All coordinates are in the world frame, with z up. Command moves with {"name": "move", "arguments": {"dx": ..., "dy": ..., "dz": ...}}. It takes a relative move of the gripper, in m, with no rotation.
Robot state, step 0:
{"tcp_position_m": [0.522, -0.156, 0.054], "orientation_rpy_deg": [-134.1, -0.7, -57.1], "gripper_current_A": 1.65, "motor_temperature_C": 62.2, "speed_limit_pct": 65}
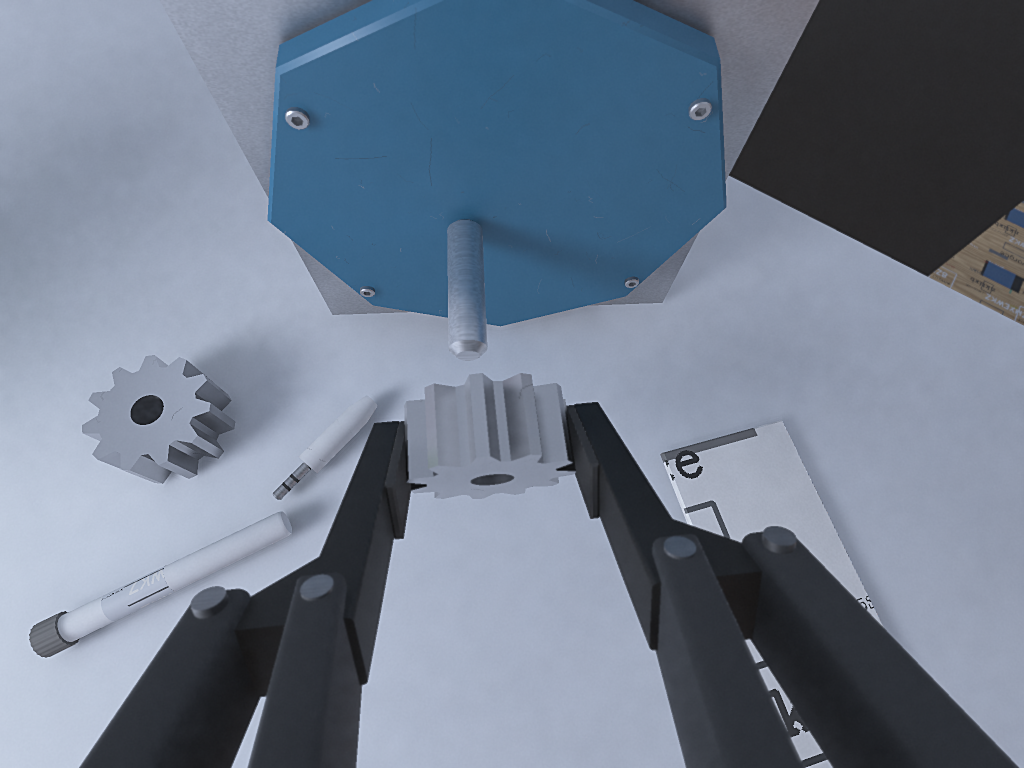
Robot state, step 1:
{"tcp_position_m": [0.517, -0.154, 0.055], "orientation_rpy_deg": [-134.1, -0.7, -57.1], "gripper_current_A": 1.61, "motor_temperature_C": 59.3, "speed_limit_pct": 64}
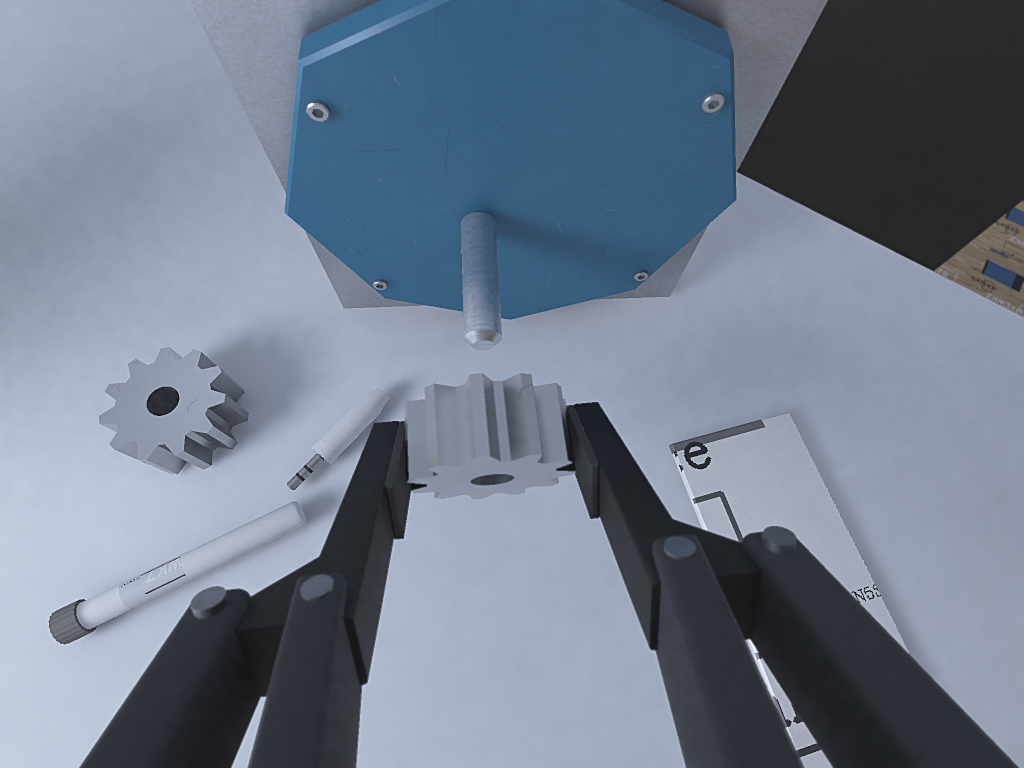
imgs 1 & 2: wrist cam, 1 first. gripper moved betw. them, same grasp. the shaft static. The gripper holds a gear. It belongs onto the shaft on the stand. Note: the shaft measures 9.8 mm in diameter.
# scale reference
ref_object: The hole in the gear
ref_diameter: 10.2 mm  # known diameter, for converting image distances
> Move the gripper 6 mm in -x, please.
{"name": "move", "arguments": {"dx": -0.006, "dy": 0.000, "dz": 0.000}}
